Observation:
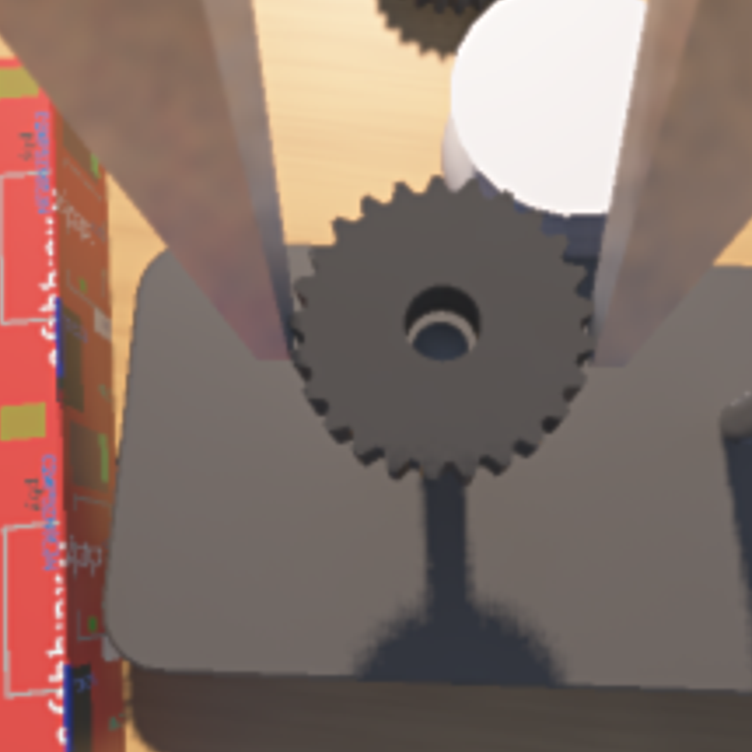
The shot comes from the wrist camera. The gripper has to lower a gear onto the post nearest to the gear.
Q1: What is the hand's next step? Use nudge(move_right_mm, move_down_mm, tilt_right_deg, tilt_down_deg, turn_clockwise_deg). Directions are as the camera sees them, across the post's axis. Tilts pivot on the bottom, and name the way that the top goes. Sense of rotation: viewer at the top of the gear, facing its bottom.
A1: nudge(-0.1, 0.0, 0, 0, 0)

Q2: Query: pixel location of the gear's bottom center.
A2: [441, 346]

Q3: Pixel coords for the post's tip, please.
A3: [440, 349]

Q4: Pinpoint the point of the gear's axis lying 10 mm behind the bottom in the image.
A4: [442, 332]

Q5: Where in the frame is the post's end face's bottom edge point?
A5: [440, 378]

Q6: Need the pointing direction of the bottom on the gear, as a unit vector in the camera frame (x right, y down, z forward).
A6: [-0.05, 0.24, 0.97]

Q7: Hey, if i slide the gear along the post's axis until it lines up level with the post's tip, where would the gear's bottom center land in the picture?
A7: [441, 349]

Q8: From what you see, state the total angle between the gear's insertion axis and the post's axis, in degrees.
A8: 0
